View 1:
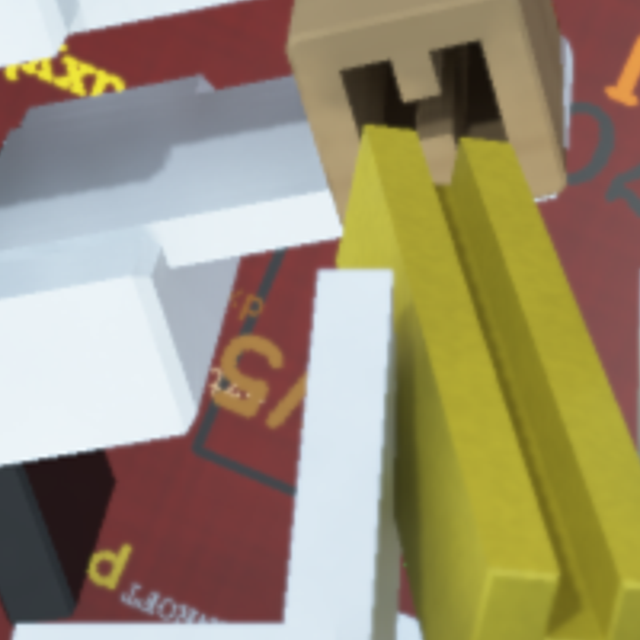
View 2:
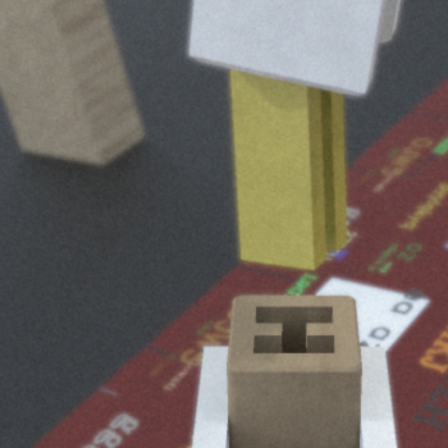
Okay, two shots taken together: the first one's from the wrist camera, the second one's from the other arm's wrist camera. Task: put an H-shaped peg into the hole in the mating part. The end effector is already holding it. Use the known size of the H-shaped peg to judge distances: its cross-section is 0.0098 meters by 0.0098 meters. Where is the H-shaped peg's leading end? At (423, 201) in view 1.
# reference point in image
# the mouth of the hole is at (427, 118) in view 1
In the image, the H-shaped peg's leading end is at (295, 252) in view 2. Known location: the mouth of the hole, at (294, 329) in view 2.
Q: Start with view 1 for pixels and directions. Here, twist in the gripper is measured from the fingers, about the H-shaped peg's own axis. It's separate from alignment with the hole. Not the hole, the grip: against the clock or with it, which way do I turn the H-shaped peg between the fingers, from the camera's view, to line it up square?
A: against
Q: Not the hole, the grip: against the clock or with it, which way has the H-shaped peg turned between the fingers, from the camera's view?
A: with
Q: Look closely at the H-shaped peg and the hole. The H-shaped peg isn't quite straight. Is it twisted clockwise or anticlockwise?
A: clockwise
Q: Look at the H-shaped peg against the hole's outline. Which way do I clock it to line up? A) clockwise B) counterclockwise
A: B
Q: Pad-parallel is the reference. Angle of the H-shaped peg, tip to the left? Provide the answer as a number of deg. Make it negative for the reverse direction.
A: 9
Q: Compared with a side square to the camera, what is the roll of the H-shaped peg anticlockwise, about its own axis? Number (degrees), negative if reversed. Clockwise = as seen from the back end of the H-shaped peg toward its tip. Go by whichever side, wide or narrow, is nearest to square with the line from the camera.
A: -27
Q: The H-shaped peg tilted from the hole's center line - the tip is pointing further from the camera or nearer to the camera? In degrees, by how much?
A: further, 5°
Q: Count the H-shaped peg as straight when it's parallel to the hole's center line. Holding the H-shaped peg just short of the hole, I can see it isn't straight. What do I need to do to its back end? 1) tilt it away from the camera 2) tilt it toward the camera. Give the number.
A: 1
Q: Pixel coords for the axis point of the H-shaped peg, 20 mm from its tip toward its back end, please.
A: (468, 346)
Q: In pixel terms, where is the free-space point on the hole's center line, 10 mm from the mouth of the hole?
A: (423, 190)
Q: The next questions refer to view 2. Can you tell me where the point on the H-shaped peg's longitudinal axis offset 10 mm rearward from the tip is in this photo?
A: (291, 174)
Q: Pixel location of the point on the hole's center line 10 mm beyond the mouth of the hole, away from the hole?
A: (294, 261)
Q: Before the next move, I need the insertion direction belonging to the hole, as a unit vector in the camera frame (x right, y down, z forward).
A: [0.00, 0.91, 0.42]
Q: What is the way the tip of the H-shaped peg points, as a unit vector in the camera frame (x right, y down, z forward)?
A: [0.04, 0.97, 0.25]
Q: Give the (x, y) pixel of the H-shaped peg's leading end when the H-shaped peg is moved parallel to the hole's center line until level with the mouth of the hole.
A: (295, 329)
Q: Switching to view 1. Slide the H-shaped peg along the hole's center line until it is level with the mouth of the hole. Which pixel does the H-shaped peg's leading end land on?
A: (428, 119)
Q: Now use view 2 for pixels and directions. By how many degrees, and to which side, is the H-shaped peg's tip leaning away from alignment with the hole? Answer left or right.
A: 2 degrees, right
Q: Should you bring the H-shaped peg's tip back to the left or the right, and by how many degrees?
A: The left, 2°
